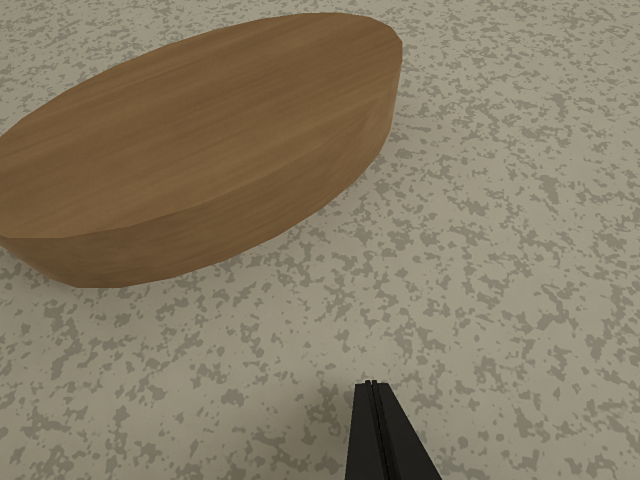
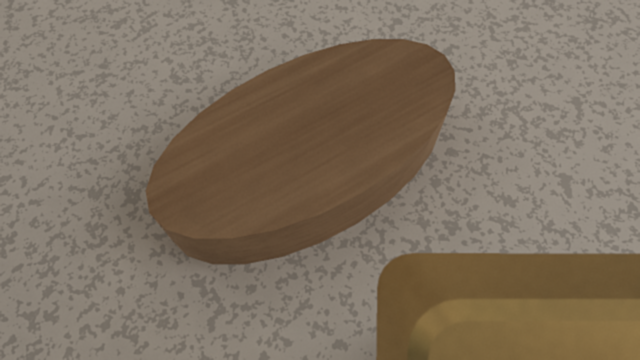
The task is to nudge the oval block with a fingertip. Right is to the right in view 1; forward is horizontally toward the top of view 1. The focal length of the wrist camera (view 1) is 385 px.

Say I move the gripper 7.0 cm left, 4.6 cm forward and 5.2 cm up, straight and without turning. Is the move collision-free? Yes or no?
Yes

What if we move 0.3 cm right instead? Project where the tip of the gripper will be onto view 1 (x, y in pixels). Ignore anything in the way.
(382, 397)
